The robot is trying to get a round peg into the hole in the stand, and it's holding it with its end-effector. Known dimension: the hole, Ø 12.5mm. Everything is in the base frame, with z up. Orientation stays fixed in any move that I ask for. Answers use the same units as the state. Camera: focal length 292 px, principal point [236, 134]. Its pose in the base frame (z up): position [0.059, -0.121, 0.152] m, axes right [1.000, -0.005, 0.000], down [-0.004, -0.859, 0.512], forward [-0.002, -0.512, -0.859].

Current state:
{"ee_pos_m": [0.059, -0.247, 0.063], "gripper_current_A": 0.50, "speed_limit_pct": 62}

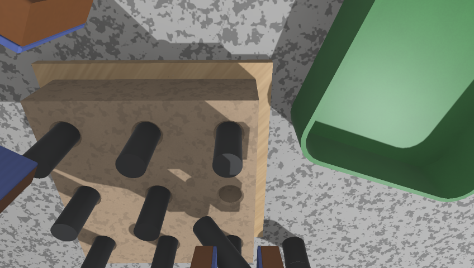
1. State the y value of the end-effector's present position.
-0.247

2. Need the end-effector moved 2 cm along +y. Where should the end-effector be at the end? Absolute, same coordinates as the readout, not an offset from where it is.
[0.059, -0.227, 0.063]
